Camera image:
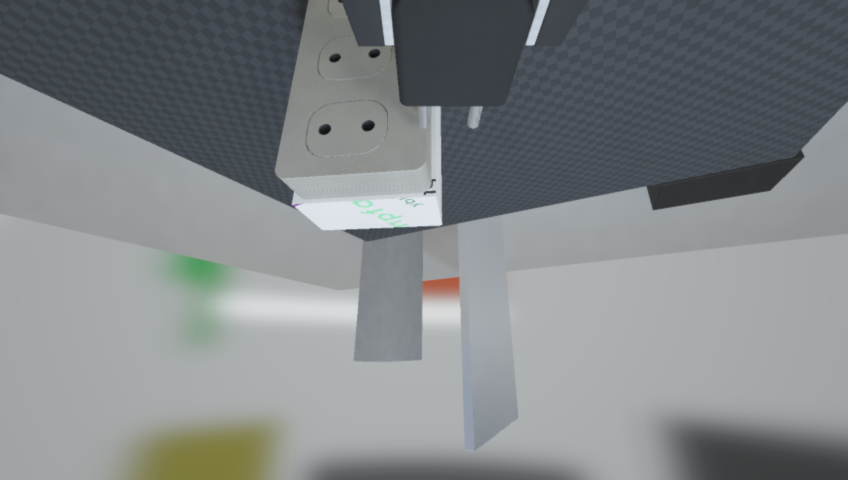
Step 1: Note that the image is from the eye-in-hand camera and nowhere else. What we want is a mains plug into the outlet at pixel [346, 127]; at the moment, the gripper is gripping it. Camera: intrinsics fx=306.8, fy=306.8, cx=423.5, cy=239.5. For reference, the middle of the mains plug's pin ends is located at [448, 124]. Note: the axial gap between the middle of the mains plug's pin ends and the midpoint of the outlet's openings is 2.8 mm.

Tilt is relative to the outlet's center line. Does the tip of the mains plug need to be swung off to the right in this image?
Yes.
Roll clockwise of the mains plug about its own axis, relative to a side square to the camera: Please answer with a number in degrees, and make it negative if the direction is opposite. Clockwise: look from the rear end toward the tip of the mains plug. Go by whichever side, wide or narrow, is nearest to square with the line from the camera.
-6
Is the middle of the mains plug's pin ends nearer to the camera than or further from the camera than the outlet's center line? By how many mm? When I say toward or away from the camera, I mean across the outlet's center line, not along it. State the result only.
nearer, 17.3 mm
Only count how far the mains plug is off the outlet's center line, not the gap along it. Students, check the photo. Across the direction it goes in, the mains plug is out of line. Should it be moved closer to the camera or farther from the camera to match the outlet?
Farther
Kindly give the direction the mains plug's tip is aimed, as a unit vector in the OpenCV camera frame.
[0.00, 0.37, 0.93]
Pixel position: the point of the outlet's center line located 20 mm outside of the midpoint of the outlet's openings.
[325, 89]
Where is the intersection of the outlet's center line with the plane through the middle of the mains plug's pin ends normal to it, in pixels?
[343, 122]
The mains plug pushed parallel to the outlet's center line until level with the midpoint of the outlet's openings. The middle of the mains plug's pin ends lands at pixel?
[448, 129]
